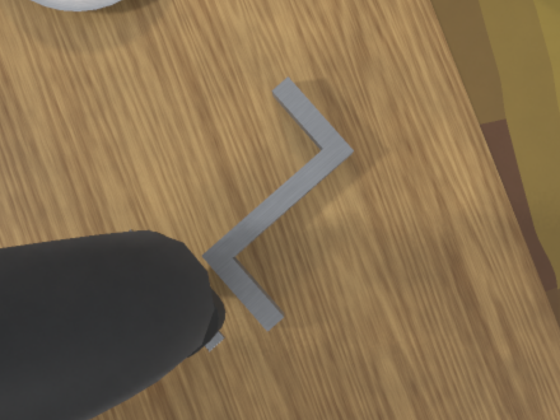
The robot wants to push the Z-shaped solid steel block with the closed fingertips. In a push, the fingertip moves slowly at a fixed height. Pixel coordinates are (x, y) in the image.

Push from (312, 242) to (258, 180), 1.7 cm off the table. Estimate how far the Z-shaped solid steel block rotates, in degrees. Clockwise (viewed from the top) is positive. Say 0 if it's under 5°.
0
